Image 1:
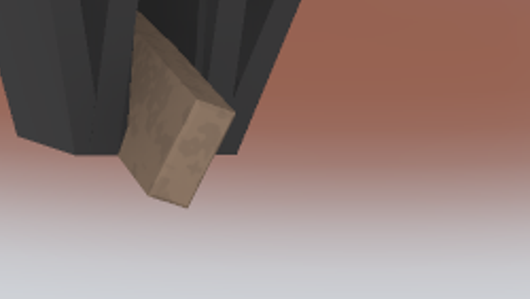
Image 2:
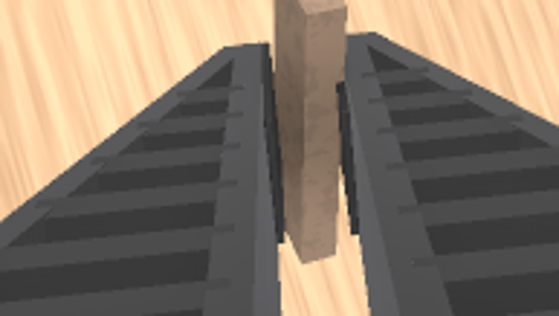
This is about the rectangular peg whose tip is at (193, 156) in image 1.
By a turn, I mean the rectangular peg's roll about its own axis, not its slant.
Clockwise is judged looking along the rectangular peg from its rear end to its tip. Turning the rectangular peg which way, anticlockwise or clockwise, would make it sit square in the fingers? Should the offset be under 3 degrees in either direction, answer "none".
Clockwise
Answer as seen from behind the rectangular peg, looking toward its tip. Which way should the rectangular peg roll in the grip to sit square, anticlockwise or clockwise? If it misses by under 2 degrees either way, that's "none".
Clockwise
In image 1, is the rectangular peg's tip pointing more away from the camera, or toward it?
Toward
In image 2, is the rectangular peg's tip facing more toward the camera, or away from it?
Away
